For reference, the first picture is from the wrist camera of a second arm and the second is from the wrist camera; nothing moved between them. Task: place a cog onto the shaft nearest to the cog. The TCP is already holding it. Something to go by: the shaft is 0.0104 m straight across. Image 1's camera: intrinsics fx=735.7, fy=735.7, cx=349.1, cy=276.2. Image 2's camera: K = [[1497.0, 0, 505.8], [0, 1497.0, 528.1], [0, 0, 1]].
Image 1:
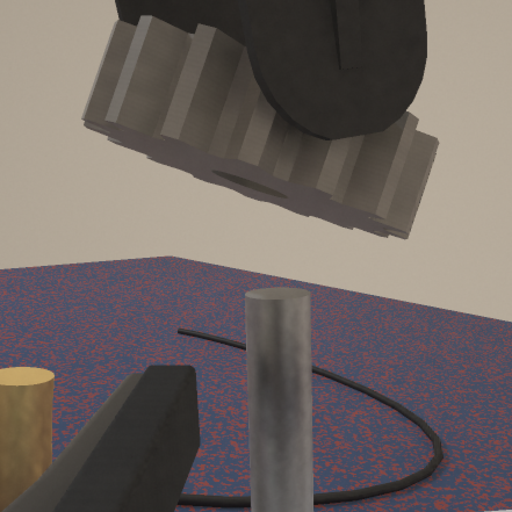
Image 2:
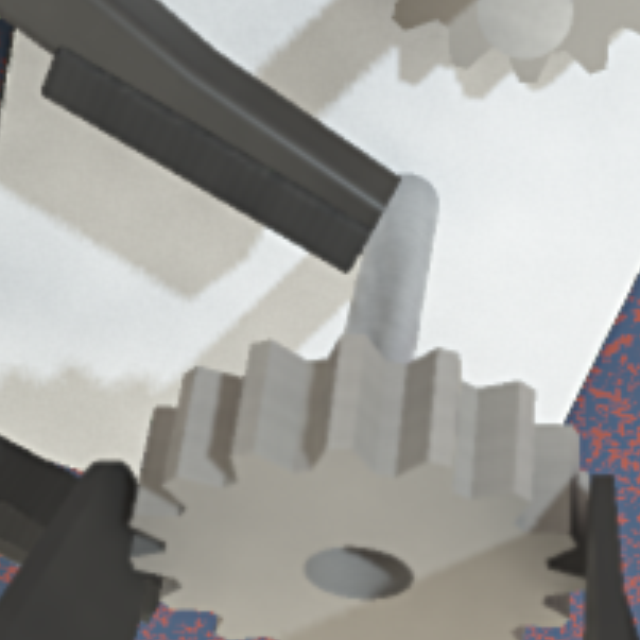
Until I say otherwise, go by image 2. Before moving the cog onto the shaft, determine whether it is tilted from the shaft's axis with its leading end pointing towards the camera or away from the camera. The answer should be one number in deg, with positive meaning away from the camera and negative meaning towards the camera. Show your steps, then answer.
Leading end at (370, 468)
10 mm back along its center line: (362, 541)
If it were straight, that would be at (360, 519)
The difference has a component of 24.6 px away from the camera
At about 6.78 px/mm, that's 24.6 / 6.78 = 3.6 mm
Its tail end leans asin(3.6 / 10) = 21° that way, so its leading end points towards the camera
Answer: -21
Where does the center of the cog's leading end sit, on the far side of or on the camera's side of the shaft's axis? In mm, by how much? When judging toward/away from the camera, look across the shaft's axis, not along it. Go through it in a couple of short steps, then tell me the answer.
Image 2: leading end at (370, 468), shaft at (365, 410)
Image 1: leading end at (250, 184), shaft at (277, 293)
Let g be the gap along the axis, d the offset away from image 2's camera, and s the offset to the right in image 2
s ≈ 1.9 mm
In image 2 it looks 6.6 mm out along the axis: 0.56 g + 0.83 d - 0.01 s = 6.6
In image 1 it looks 17.0 mm out along the axis: 0.98 g + 0.04 d + 0.18 s = 17.0
Solving: g = 17.1 mm, d = -3.6 mm
Answer: 3.6 mm to the camera's side
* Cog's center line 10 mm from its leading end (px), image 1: (270, 123)
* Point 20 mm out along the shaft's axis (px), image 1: (274, 165)
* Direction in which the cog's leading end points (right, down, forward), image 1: [-0.32, 0.95, -0.02]
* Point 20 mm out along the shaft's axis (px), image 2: (346, 503)
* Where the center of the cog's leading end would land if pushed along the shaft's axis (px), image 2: (384, 391)
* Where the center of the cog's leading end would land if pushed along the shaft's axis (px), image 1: (253, 292)
